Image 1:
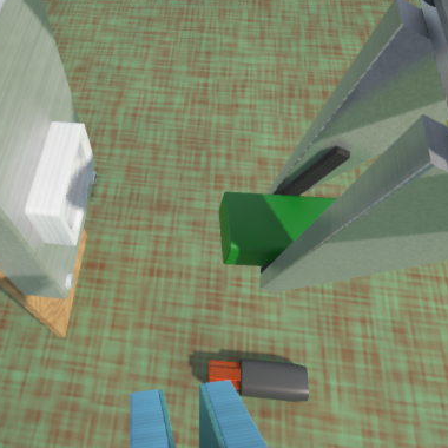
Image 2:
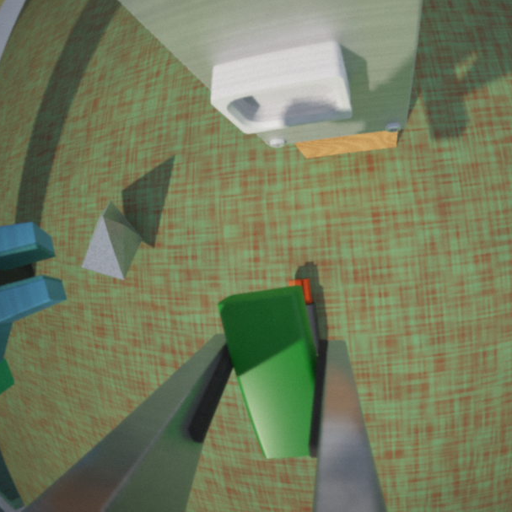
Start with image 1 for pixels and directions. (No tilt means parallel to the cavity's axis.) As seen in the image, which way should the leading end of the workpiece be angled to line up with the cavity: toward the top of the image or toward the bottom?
top

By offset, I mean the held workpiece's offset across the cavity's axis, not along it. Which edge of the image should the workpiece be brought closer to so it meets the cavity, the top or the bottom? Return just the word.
top

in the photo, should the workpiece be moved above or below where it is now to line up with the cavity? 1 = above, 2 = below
1

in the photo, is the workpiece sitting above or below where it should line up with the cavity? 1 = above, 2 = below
2

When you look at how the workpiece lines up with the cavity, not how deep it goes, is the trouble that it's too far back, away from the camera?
No

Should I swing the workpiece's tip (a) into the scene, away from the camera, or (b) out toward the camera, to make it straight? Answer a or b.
a
